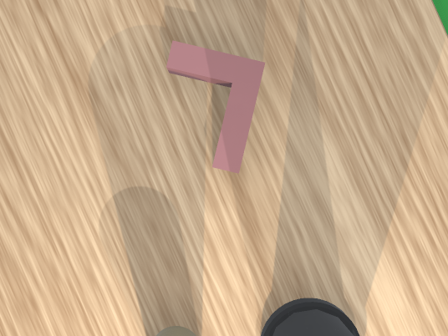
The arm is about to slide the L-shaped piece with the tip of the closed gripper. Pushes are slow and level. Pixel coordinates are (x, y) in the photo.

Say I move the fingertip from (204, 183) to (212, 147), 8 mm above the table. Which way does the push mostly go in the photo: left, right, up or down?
up

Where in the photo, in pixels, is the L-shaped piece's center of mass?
(225, 97)

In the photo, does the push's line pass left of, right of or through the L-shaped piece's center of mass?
Through it

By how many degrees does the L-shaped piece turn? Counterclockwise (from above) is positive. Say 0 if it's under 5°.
0
